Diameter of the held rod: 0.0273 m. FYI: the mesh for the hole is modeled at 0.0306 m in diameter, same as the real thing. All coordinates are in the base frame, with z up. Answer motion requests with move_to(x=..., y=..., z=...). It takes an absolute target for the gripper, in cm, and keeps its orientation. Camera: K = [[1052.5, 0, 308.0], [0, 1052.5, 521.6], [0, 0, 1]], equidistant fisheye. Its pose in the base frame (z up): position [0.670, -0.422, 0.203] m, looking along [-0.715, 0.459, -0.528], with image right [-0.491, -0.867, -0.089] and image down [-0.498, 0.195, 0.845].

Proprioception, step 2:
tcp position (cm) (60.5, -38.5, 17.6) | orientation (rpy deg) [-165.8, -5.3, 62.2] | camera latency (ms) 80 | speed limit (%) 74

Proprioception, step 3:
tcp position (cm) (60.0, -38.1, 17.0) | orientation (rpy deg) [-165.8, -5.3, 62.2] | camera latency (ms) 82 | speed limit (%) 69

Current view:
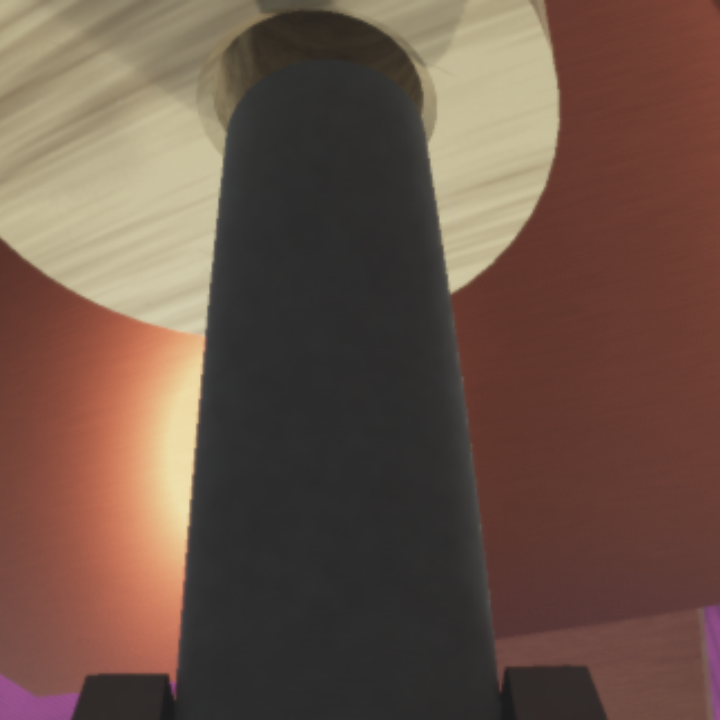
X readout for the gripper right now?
60.0 cm
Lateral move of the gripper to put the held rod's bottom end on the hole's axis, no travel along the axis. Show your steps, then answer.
Now at (60.0, -38.1, 17.0)
Move by (0.1, 0.2, 0.0)
x: 60.0 + 0.1 = 60.1
y: -38.1 + 0.2 = -37.9
z: 17.0 + 0.0 = 17.0
Answer: move_to(x=60.1, y=-37.9, z=17.0)
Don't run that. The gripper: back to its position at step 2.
move_to(x=60.5, y=-38.5, z=17.6)
